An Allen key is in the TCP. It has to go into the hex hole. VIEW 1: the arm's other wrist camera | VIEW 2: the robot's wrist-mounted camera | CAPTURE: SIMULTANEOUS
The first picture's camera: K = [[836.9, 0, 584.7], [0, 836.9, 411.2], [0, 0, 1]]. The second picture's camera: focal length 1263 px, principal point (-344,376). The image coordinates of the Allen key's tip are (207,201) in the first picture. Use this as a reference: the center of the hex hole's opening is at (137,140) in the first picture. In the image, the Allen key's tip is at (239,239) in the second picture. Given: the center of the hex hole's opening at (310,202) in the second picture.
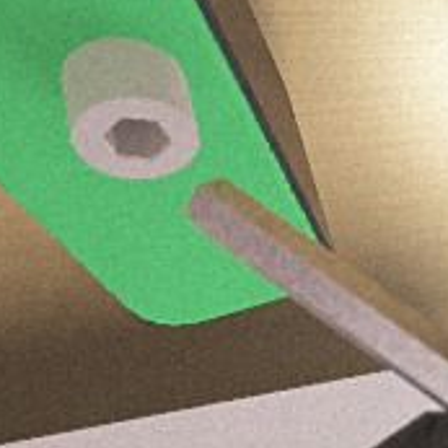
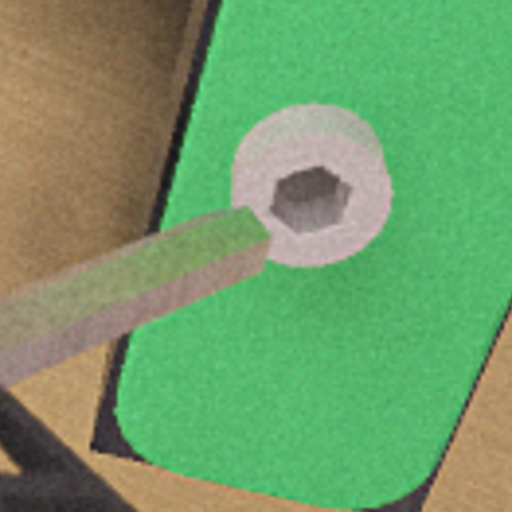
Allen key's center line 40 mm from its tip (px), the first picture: (427,358)
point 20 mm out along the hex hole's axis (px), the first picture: (162,255)
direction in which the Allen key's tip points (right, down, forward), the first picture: [-0.80, -0.55, 0.23]
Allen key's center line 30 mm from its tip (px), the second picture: (53,319)
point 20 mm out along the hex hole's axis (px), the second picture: (318,274)
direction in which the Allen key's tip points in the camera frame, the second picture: [0.82, -0.31, 0.49]
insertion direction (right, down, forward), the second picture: [0.37, -0.48, 0.80]
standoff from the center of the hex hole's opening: 13.8 mm
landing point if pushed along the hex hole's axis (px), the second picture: (239,193)
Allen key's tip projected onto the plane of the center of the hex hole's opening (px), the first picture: (188,124)
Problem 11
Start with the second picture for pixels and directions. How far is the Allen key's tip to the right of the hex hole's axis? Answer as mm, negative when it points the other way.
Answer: -7.1
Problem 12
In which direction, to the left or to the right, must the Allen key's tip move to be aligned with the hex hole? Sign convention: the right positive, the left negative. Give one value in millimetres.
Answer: +7.1
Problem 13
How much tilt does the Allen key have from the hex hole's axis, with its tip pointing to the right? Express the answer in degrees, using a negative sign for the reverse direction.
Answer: +32
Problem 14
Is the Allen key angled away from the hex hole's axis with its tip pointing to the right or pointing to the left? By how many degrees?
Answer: right, 32 degrees
